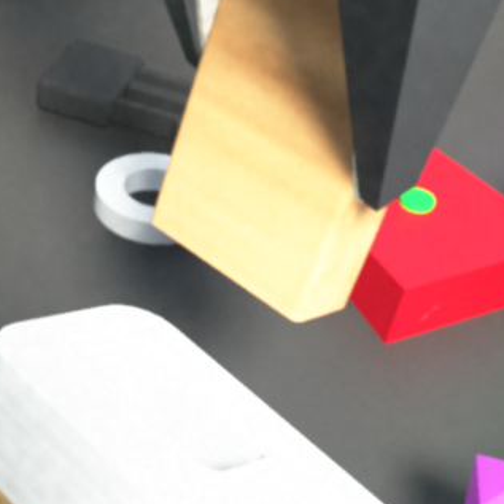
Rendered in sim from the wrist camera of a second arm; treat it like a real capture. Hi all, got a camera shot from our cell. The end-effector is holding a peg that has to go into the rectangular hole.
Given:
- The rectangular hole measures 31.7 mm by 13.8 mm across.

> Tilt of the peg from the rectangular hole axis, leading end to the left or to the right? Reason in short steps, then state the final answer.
Leading end at (245, 262)
30 mm back along its center line: (320, 60)
If it were straight, that would be at (331, 63)
The difference has a component of 11.8 px to the left
At about 7.62 px/mm, that's 11.8 / 7.62 = 1.5 mm
Its tail end leans asin(1.5 / 30) = 3° that way, so its leading end points to the right
Final answer: right
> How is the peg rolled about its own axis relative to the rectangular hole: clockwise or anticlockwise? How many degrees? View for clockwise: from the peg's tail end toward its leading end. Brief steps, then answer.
Across its leading end, its midline runs from (174, 214) to (322, 314)
Matched to the rectangular hole, that would run from (177, 214) to (319, 315)
So it's rolled about 3° anticlockwise
Final answer: anticlockwise, 3°
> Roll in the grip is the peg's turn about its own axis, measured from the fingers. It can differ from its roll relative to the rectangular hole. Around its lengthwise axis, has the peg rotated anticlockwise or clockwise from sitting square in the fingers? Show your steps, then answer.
Across its leading end, its midline runs from (174, 214) to (322, 314)
Square in the fingers, that would run from (184, 213) to (312, 316)
So it's rolled about 8° anticlockwise
Final answer: anticlockwise
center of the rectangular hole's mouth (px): (175, 400)
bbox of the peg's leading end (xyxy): [147, 208, 347, 322]
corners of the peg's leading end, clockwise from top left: (147, 220), (200, 208), (347, 306), (296, 322)
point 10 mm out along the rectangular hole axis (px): (197, 348)
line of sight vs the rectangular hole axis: 59°
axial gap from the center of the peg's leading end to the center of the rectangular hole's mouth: 25.8 mm
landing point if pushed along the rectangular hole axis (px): (185, 402)
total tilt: 3°
